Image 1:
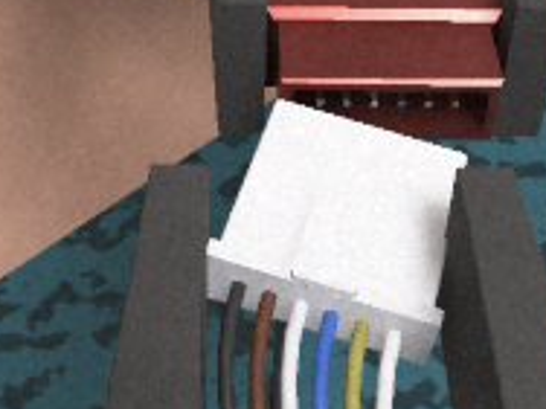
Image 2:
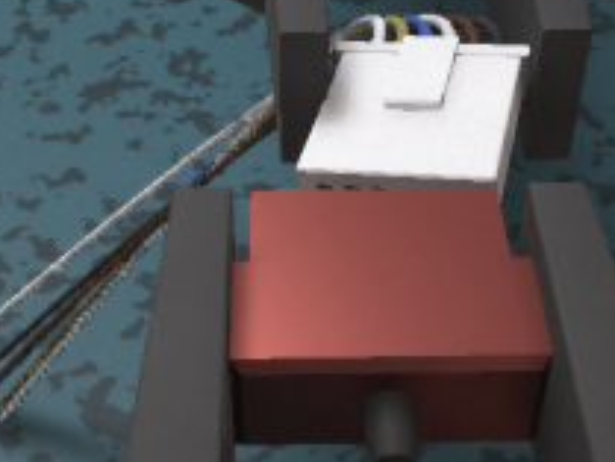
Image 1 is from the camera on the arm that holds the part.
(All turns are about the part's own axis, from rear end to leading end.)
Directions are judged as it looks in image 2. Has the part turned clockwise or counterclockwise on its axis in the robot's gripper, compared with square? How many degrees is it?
8° counterclockwise

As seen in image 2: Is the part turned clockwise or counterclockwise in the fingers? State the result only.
counterclockwise
